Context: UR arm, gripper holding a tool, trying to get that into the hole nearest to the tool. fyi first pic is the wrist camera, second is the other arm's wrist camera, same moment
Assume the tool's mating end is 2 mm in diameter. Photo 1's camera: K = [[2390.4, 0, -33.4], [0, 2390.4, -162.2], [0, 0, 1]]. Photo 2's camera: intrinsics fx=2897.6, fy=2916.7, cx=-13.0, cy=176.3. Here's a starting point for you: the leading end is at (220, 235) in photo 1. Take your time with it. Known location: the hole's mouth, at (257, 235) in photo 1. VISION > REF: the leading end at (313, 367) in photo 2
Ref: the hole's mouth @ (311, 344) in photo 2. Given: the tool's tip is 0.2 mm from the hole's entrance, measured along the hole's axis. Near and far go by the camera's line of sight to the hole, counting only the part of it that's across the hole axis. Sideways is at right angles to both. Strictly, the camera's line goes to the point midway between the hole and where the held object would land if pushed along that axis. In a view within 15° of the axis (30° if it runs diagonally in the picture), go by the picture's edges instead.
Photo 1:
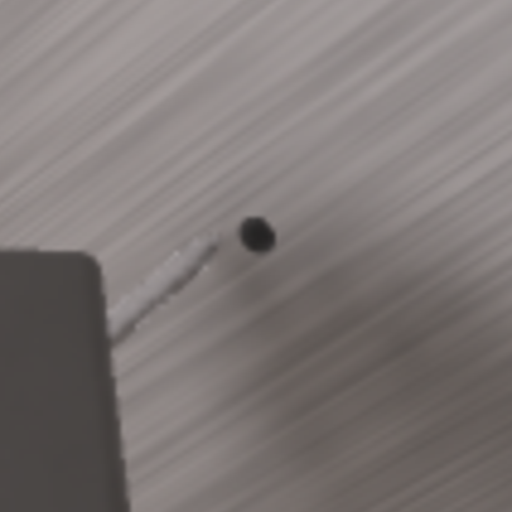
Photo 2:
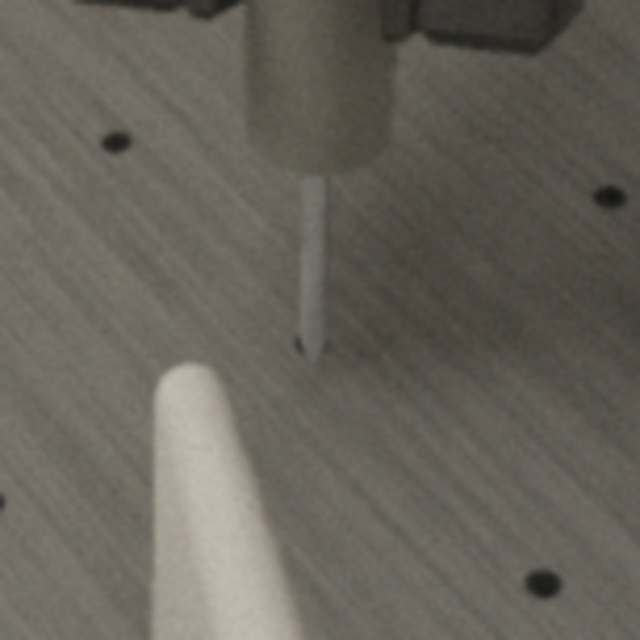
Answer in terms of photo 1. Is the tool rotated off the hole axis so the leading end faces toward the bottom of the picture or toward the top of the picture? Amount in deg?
0°
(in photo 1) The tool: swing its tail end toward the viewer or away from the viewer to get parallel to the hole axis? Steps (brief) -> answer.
If it were straight, the tool would be seen about 35° from end-on
It's seen about 38° from end-on
Its tail end leans 38 - 35 = 3° away from the viewer, so its leading end points toward the viewer
Final answer: Toward
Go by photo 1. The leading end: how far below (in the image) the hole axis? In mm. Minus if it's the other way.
-1.6
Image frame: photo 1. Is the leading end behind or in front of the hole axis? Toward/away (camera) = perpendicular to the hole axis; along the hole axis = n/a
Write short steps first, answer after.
Photo 1: leading end at (220, 235), hole at (257, 235)
Photo 2: leading end at (313, 367), hole at (311, 344)
Let g be the gap along the axis, d the offset away from photo 1's camera, and s the offset downward in photo 1
s ≈ -1.6 mm
In photo 1 it looks 1.8 mm out along the axis: 0.56 g + 0.83 d + 0.01 s = 1.8
In photo 2 it looks -1.8 mm out along the axis: 0.71 g - 0.56 d + 0.44 s = -1.8
Solving: g = 0.1 mm, d = 2.1 mm
Final answer: Behind
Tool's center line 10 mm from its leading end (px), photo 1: (148, 297)
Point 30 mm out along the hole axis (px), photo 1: (34, 433)
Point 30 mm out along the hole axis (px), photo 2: (303, 45)
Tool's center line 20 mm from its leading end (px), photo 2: (317, 181)
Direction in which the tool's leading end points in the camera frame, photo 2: [0.06, 0.72, 0.69]
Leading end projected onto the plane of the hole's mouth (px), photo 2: (313, 368)
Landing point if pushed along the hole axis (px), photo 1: (221, 234)
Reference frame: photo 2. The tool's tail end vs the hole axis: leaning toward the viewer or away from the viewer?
Toward
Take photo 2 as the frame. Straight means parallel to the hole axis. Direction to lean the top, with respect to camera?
Away from the camera.
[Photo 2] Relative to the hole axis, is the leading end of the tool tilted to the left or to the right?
Left
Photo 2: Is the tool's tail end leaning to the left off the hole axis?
No
